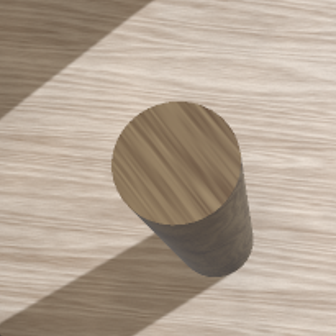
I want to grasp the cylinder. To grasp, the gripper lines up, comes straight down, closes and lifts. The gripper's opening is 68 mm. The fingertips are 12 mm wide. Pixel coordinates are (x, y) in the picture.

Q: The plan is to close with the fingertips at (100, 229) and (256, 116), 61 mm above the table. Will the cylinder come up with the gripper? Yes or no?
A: Yes
